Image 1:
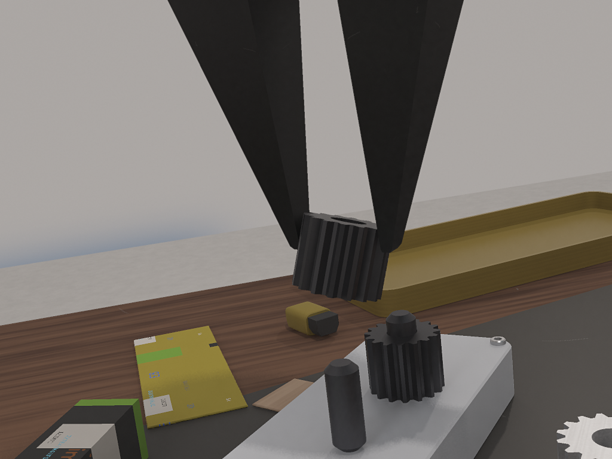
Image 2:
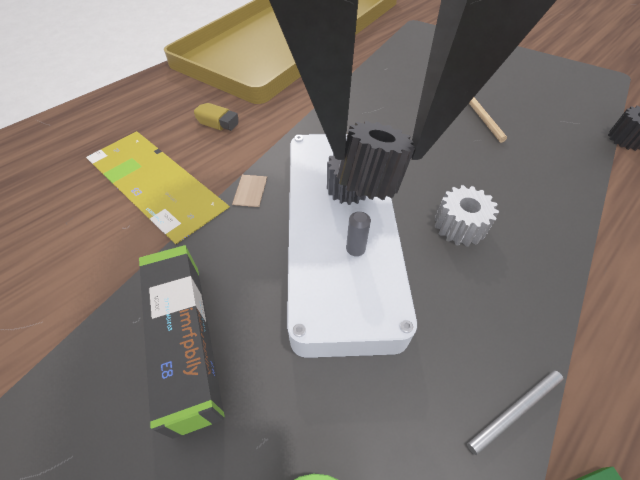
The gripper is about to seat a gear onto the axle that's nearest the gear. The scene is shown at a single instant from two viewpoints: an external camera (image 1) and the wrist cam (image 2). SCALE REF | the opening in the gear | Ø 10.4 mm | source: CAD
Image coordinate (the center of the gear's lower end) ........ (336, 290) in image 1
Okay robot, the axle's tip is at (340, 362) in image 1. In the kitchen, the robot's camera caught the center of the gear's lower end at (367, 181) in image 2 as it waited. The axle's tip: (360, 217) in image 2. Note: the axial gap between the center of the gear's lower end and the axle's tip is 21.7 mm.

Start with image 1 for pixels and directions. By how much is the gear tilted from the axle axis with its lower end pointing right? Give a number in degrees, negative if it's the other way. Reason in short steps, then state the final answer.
Lower end at (336, 290)
20 mm back along its center line: (348, 220)
If it were straight, that would be at (328, 221)
The difference has a component of 20.0 px right
At about 3.59 px/mm, that's 20.0 / 3.59 = 5.6 mm
Its rear end leans asin(5.6 / 20) = 16° that way, so its lower end points left
=> -16

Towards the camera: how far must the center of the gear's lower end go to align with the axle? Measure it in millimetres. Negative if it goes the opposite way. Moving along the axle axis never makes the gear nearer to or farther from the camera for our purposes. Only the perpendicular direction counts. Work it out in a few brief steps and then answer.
Image 1: lower end at (336, 290), axle at (340, 362)
Image 2: lower end at (367, 181), axle at (360, 217)
Let g be the gap along the axis, d the offset away from image 1's camera, and s the offset to the right in image 1
s ≈ 1.0 mm
In image 1 it looks 20.1 mm out along the axis: 0.93 g + 0.37 d = 20.1
In image 2 it looks 0.9 mm across the axis (right is positive): -0.66 d + 0.75 s = 0.9
Solving: g = 21.7 mm, d = -0.2 mm
=> -0.2

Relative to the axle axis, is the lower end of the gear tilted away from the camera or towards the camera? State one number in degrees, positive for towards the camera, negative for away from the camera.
6
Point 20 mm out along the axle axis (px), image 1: (333, 296)
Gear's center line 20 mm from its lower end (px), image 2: (382, 136)
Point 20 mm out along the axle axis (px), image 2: (364, 185)
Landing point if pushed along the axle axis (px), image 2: (362, 216)
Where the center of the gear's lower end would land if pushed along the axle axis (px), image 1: (344, 362)

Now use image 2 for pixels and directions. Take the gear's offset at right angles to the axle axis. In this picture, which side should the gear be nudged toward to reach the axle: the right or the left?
It should be nudged toward the left.
